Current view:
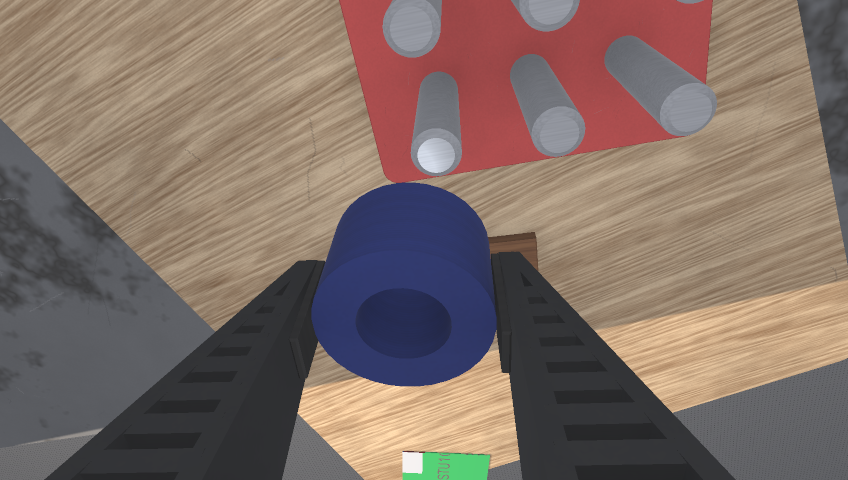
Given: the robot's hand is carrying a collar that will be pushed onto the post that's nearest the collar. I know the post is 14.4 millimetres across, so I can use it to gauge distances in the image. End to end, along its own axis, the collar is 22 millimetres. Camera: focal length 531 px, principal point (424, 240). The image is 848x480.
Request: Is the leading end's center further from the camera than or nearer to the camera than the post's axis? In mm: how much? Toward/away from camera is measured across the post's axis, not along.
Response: 0 mm

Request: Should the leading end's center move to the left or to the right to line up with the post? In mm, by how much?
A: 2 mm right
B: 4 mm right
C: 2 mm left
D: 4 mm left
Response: B

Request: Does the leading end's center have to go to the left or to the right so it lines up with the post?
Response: Right

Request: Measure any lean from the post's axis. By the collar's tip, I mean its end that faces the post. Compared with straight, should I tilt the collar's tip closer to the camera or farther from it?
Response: Farther from the camera.

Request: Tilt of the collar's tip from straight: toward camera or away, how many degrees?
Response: Toward, 3°
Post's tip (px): (436, 155)
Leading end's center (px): (411, 249)
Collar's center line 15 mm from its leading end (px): (406, 299)
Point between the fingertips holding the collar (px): (409, 274)
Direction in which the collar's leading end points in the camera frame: [0.04, -0.57, 0.82]

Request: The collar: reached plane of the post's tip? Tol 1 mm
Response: No
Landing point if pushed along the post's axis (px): (421, 154)
